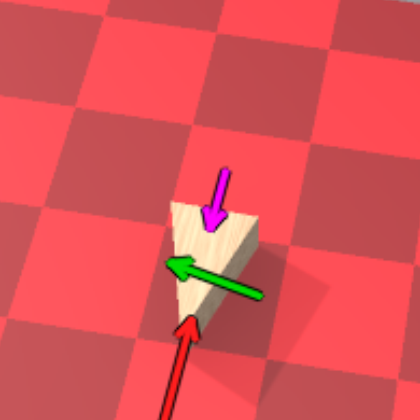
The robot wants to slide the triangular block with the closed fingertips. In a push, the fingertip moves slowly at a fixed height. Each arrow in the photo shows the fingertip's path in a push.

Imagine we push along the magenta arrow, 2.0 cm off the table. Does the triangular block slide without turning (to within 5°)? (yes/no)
yes
